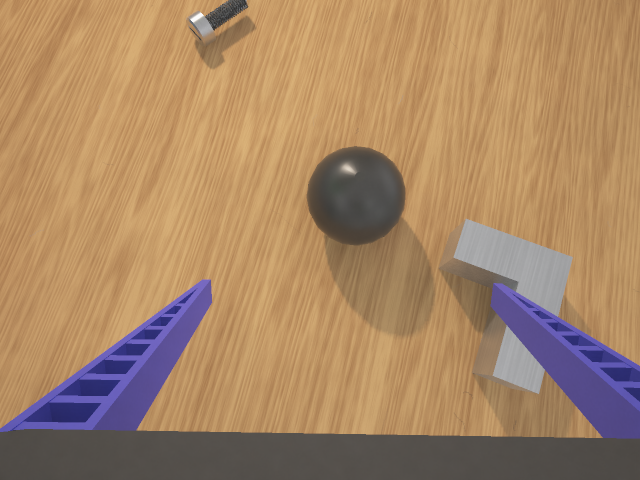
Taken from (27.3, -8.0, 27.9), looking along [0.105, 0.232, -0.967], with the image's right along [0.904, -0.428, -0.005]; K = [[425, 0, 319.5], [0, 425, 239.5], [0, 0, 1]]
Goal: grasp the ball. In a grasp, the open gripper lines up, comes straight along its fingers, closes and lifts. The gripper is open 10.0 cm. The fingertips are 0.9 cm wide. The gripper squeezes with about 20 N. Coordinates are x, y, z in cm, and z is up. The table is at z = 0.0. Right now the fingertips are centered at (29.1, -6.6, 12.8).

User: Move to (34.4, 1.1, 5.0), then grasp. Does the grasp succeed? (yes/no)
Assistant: no

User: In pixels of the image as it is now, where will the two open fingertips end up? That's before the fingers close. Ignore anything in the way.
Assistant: (280, 152) and (450, 154)

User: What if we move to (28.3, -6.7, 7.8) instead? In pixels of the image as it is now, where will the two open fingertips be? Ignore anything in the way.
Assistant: (223, 314) and (437, 317)

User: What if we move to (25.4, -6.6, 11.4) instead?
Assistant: (132, 336) and (394, 340)
